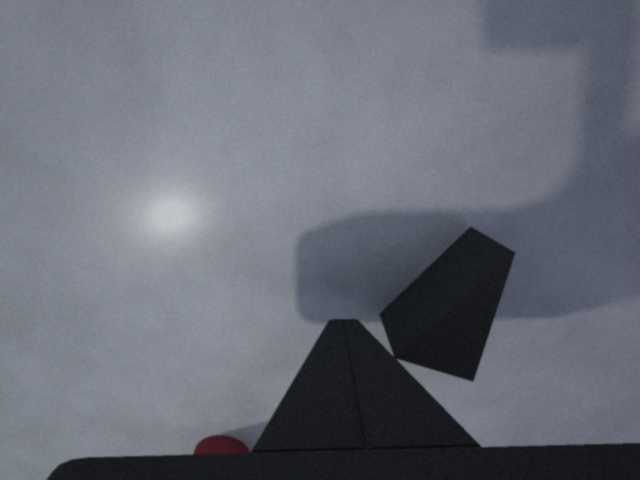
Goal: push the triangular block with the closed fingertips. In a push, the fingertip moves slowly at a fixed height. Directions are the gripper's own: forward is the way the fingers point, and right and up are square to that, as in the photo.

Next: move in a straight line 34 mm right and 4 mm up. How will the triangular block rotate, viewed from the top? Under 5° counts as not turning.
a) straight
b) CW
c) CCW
c

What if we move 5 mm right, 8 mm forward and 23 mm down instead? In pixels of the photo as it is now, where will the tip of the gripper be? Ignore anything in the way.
[350, 345]

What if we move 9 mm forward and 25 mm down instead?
[340, 347]

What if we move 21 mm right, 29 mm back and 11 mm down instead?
[405, 396]
